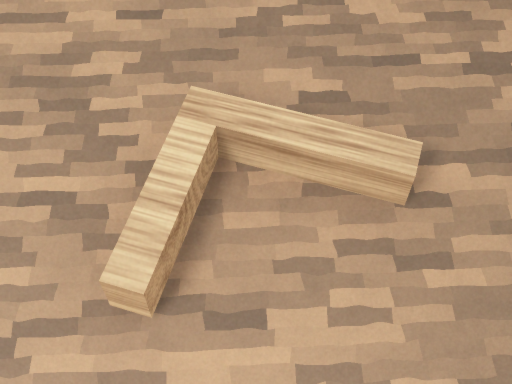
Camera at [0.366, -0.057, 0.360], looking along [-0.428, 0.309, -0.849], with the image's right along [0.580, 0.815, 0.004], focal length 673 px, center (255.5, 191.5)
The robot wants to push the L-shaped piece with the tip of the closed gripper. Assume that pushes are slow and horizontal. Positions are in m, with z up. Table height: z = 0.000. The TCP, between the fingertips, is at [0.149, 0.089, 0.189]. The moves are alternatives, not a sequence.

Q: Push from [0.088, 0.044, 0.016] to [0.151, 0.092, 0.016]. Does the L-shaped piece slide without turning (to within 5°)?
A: No.

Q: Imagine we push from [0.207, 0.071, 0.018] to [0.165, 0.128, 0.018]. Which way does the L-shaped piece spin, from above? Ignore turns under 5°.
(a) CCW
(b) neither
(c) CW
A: a

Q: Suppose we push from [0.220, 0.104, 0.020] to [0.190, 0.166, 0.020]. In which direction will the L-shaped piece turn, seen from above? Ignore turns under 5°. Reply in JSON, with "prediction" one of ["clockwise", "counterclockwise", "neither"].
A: {"prediction": "counterclockwise"}

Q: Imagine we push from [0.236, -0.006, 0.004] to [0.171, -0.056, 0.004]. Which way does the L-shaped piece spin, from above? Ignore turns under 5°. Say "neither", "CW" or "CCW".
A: CW

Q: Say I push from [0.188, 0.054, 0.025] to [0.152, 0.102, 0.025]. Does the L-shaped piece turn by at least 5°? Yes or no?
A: No

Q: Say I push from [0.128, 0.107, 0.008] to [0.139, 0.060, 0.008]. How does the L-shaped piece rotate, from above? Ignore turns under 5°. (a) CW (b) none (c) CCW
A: c

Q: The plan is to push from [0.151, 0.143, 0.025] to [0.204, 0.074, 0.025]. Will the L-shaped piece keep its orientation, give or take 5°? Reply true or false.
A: false

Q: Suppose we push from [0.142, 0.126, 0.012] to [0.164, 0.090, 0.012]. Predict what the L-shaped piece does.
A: It slides along with almost no turn.

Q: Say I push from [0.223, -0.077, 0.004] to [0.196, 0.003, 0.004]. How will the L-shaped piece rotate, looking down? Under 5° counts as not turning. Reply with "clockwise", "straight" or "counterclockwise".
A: straight
